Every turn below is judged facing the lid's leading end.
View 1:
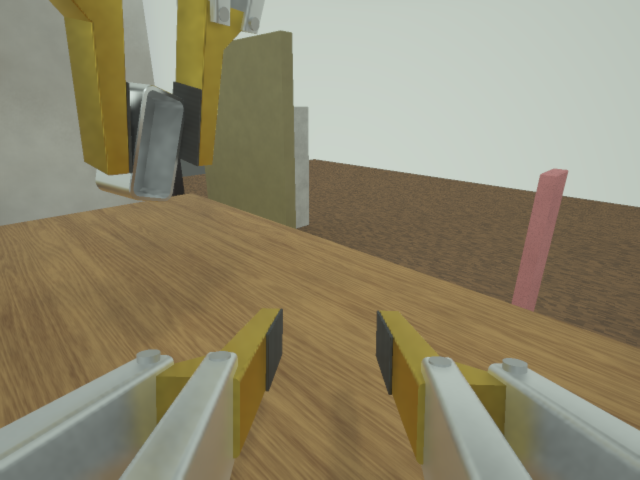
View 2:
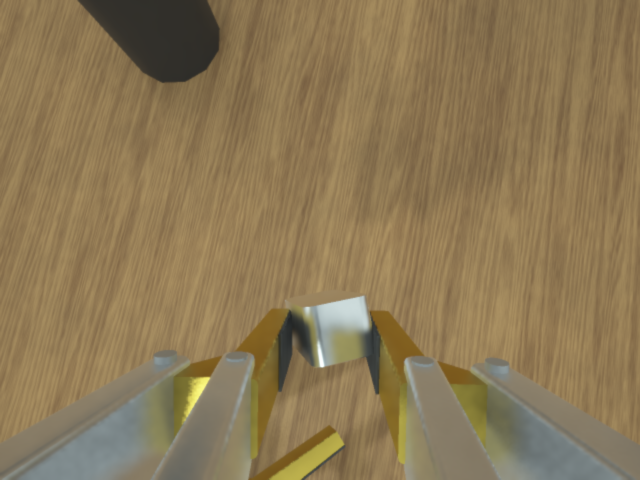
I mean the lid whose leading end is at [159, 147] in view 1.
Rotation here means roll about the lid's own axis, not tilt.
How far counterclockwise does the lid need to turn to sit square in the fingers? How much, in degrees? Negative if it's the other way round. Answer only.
+16
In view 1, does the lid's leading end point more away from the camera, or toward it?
Toward
